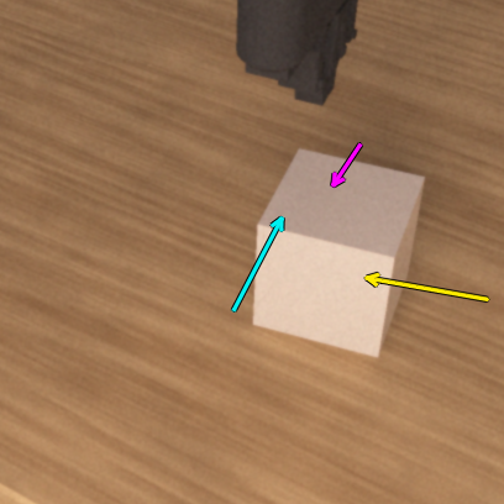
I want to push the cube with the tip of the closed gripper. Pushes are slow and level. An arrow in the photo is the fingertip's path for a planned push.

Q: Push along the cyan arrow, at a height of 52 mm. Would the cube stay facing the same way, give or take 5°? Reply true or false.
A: false
